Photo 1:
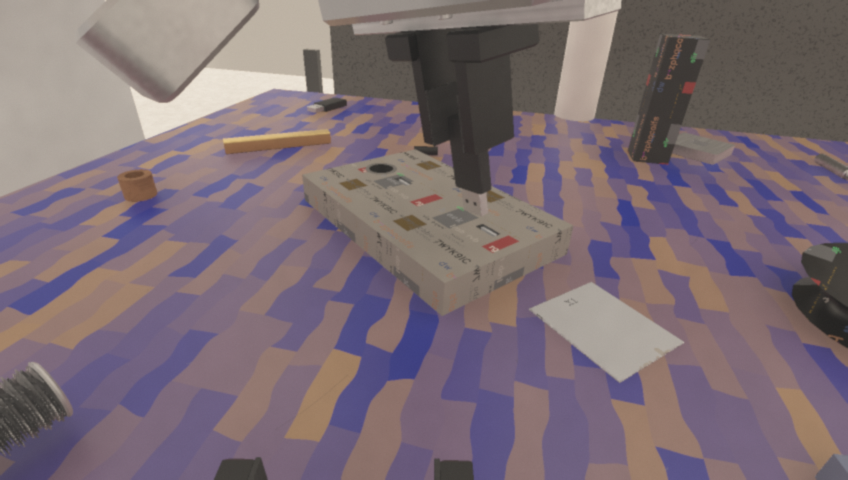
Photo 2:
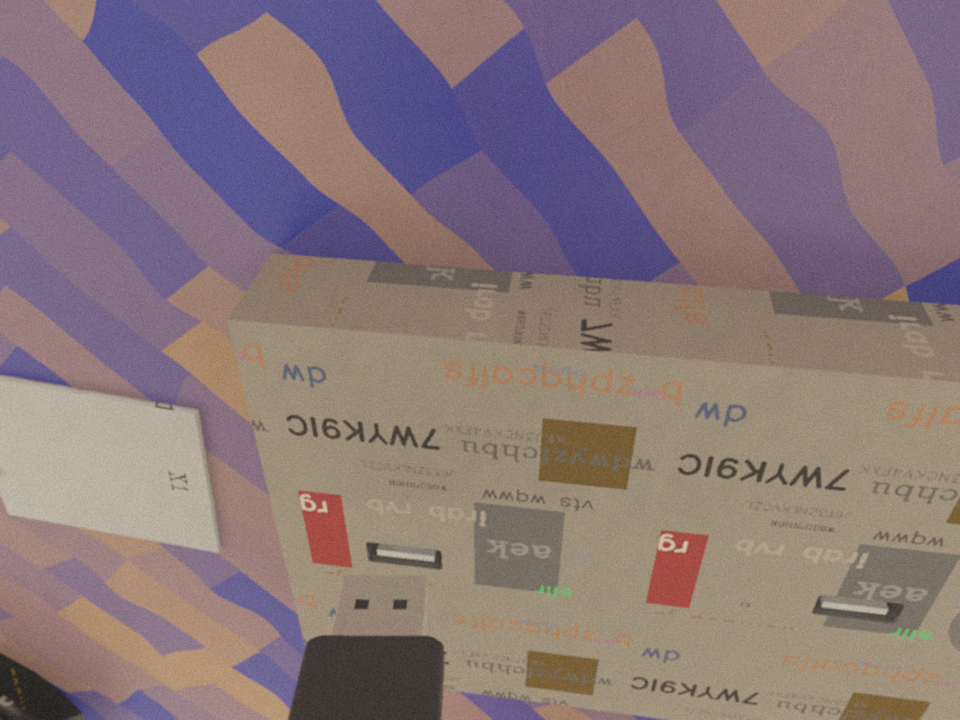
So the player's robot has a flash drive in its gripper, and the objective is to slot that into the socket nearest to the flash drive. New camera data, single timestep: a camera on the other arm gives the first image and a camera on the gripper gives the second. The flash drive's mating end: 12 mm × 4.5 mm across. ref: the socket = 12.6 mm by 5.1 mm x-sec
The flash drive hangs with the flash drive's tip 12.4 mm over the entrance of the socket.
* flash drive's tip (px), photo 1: [475, 211]
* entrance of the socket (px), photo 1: [487, 230]
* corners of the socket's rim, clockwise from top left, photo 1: [475, 226], [482, 223], [500, 233], [493, 237]
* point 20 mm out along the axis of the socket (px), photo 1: [492, 192]
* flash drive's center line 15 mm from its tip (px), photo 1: [472, 181]
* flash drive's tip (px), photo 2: [386, 585]
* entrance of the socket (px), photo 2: [404, 556]
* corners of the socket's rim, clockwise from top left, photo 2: [365, 541], [441, 550], [442, 570], [368, 561]
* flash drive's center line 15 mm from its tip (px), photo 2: [373, 672]
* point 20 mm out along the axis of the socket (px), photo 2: [374, 666]
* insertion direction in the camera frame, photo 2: [0.14, -0.61, 0.78]
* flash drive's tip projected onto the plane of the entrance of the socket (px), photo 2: [405, 519]
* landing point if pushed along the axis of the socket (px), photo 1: [473, 234]

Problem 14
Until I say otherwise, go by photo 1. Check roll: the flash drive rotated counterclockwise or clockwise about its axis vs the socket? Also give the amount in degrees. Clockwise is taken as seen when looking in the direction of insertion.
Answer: 0.9° counterclockwise

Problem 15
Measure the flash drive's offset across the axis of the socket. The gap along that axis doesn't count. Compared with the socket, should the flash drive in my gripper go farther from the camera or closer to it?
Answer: It should go farther from the camera.

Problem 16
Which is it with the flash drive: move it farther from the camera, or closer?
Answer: Move it farther from the camera, 6.2 mm.

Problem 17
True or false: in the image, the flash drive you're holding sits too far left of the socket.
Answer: True

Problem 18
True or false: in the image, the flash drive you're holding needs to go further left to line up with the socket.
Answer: False

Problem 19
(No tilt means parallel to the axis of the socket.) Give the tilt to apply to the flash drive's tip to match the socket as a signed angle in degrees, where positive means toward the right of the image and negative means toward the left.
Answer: -10.9°

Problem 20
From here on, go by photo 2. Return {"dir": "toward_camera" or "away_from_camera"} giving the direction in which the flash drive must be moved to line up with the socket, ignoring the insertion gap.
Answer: {"dir": "away_from_camera"}

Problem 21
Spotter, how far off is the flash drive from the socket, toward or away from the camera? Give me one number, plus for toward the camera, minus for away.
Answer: +9.0 mm

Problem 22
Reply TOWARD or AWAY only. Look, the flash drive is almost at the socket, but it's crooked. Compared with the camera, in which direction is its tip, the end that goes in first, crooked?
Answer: AWAY

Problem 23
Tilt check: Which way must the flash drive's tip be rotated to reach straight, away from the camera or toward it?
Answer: The tip must be rotated 9.5° toward the camera.
